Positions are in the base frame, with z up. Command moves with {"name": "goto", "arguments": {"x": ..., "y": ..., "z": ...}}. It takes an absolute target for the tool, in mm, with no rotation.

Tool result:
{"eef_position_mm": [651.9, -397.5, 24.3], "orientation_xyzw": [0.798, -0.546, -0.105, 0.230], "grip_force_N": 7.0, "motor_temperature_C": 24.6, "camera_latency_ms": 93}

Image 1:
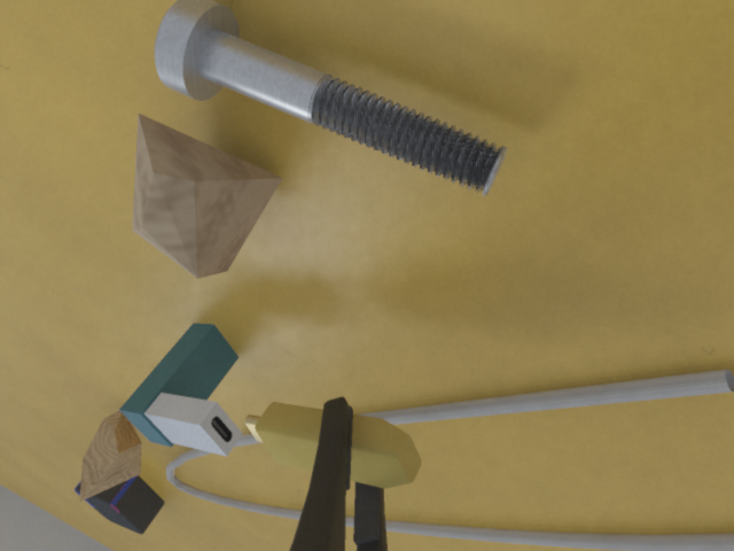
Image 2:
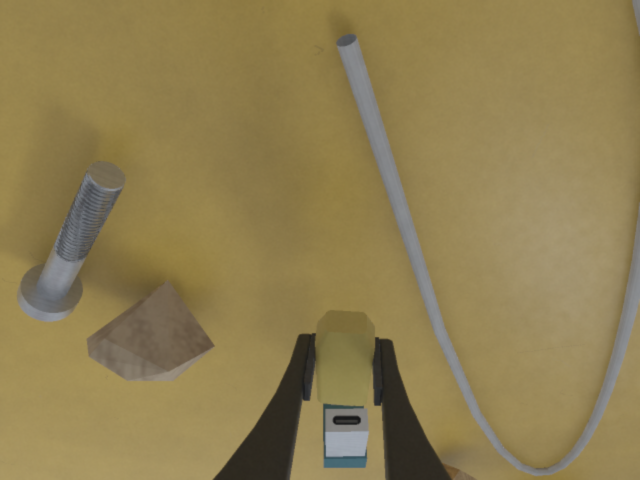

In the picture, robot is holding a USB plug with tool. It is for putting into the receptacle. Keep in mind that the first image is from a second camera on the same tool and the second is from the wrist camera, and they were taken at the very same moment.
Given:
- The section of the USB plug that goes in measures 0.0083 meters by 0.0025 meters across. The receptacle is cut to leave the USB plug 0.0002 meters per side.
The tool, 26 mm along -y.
{"name": "goto", "arguments": {"x": 651.9, "y": -423.5, "z": 24.3}}
